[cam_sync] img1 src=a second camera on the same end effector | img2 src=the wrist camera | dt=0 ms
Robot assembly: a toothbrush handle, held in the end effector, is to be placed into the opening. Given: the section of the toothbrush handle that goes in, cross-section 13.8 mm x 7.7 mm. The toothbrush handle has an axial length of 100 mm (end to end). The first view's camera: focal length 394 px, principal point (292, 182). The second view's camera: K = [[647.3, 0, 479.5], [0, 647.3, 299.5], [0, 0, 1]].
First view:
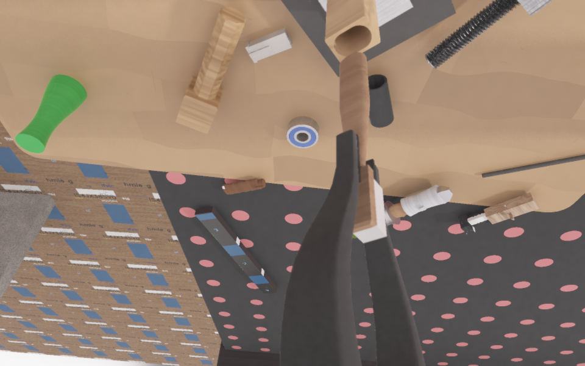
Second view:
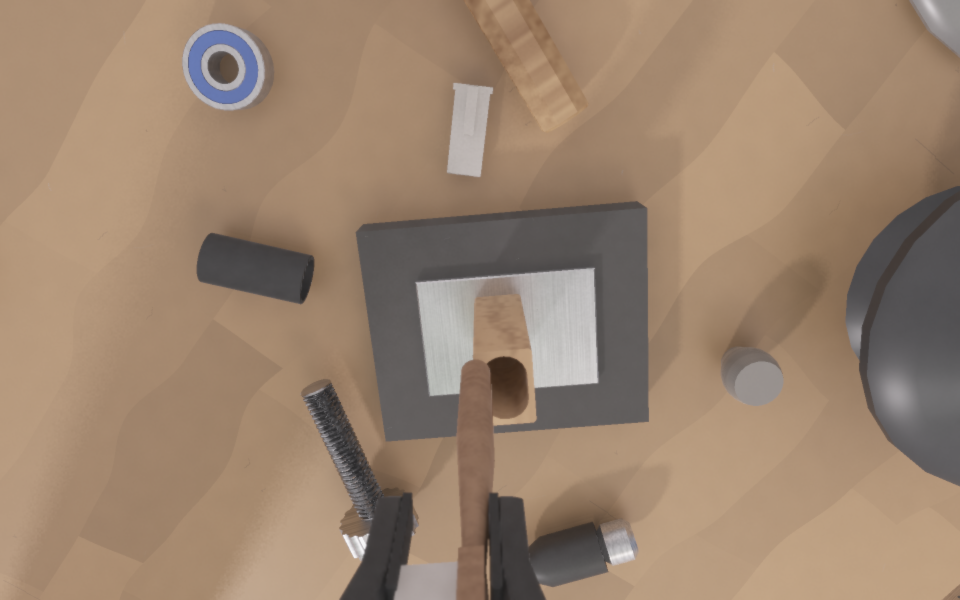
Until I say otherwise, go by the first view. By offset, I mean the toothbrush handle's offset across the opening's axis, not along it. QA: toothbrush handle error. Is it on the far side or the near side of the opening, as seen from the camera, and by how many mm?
Far side, 8.5 mm
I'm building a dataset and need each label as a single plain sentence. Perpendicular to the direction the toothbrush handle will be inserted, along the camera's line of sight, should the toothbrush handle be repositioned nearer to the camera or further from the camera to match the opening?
It should be repositioned nearer to the camera.
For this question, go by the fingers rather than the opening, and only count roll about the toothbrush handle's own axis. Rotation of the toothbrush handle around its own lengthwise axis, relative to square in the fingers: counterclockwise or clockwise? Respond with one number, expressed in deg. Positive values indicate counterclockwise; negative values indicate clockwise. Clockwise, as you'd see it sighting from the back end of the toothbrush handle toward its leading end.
5
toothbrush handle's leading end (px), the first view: (352, 57)
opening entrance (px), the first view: (352, 41)
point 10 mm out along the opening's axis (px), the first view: (353, 52)
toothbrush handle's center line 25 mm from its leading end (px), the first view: (353, 89)
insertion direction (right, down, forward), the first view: [0.08, -0.77, 0.64]
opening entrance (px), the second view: (505, 388)
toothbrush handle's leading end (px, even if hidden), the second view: (476, 377)
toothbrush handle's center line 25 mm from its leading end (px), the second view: (476, 422)
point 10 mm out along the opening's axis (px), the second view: (506, 404)
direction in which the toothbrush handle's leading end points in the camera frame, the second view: [0.00, -0.30, 0.95]
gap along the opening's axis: 0.8 mm
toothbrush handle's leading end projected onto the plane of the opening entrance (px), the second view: (476, 376)
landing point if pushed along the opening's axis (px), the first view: (352, 56)
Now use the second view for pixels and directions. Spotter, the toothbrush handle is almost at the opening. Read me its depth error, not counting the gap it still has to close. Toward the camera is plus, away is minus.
+3.9 mm
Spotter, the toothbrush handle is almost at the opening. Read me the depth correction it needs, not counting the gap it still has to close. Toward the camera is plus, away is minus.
-3.9 mm
